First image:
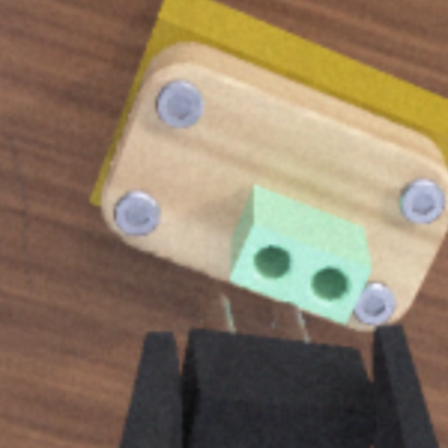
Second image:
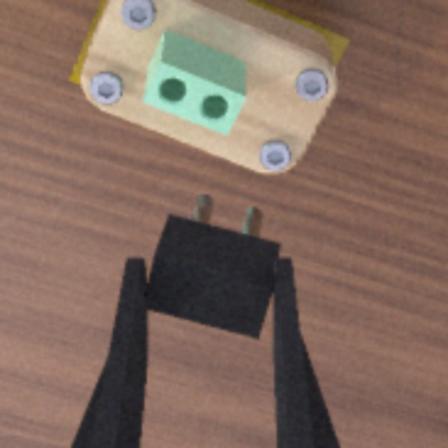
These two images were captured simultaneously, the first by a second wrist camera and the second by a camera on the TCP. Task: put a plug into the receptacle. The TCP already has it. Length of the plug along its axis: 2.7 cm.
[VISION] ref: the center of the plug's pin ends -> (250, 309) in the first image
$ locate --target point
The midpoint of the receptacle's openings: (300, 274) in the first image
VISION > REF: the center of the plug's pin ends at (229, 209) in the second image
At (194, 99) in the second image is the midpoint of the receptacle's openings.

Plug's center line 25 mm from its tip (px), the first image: (279, 431)
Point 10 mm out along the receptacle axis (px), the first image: (303, 305)
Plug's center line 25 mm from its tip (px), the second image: (209, 289)
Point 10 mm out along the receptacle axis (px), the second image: (192, 124)
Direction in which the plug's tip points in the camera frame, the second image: [0.11, -0.44, 0.89]
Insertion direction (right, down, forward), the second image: [0.00, -0.50, 0.87]
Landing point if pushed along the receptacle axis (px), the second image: (229, 134)
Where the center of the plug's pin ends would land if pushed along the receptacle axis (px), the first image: (251, 225)

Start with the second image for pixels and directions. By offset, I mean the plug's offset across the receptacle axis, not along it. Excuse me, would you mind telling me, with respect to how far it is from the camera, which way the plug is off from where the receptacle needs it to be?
Too far from the camera

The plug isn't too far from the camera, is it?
Yes, it is.

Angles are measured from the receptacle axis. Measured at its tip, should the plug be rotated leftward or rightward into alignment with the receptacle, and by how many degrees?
Leftward, 6.6°

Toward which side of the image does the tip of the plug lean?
Right

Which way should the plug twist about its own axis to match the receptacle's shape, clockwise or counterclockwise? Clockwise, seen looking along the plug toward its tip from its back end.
Clockwise

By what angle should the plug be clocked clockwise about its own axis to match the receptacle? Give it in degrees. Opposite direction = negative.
10.9

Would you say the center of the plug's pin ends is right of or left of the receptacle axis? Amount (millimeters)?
Right, 6.4 mm

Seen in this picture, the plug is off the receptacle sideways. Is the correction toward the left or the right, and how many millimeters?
Toward the left, 6.4 mm

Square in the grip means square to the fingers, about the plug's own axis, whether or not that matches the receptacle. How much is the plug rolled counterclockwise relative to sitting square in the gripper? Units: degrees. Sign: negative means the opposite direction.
-13.3

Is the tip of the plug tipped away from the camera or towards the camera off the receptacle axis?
Away

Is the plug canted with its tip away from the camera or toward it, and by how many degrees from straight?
Tip away from the camera, 3.5°

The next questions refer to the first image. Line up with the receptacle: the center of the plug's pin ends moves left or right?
Right

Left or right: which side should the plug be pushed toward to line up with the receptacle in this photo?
right
